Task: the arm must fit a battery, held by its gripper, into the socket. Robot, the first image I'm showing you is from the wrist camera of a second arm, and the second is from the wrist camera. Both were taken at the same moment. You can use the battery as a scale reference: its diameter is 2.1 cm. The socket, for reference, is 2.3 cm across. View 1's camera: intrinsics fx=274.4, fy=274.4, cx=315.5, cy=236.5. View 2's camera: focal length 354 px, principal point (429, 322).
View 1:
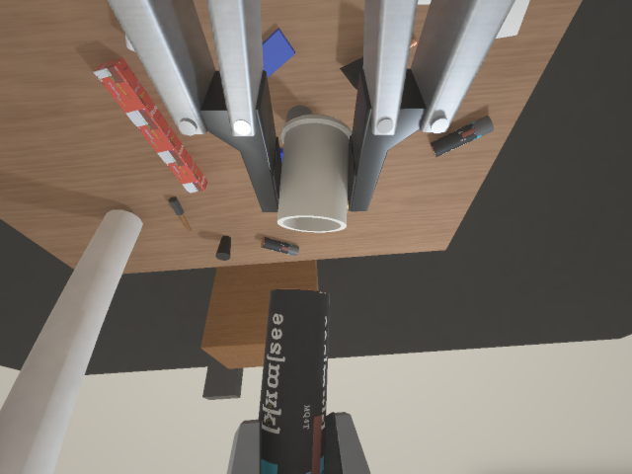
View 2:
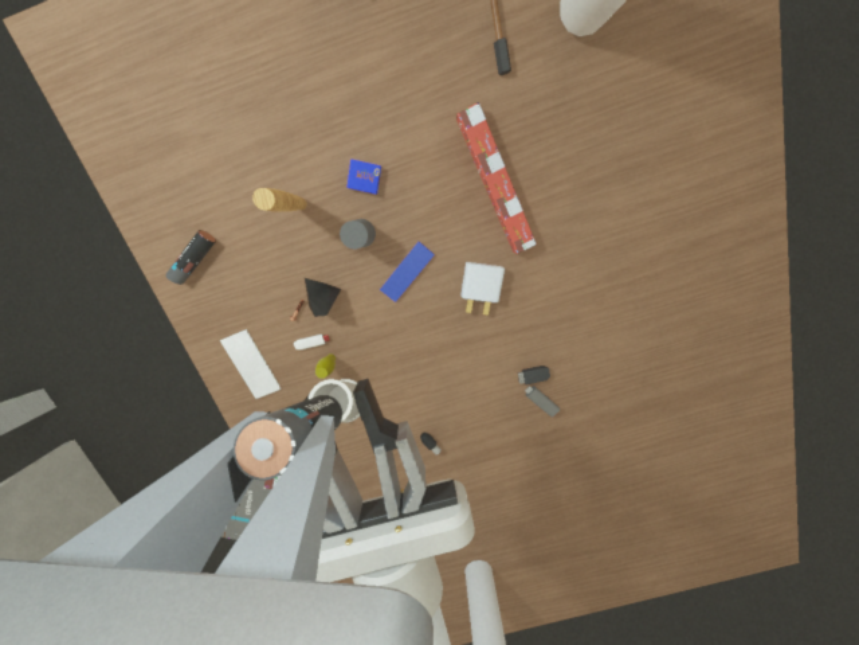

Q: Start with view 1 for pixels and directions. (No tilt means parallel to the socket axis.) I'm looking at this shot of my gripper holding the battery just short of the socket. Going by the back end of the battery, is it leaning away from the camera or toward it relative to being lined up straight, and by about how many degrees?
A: Toward the camera, 6°

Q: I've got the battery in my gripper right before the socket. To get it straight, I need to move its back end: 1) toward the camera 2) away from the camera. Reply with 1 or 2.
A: 2

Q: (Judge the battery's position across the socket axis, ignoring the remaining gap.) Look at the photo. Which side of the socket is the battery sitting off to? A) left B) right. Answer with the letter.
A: A

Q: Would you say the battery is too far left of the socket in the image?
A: Yes

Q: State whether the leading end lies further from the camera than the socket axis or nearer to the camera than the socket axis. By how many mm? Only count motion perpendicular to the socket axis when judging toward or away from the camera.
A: Nearer, 6.4 mm

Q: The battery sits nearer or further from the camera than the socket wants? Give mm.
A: Nearer, 6.4 mm.
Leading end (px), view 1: (300, 292)
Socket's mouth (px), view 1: (311, 225)
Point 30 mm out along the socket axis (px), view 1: (307, 302)
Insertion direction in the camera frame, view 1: [0.05, -0.98, 0.19]
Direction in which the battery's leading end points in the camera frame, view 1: [0.05, -0.96, 0.29]
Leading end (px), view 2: (323, 414)
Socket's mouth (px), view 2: (330, 402)
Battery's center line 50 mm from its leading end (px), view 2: (286, 435)
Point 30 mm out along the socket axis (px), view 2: (313, 403)
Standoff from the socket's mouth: 26.1 mm
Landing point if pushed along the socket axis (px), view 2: (336, 411)
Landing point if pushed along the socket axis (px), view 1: (304, 220)
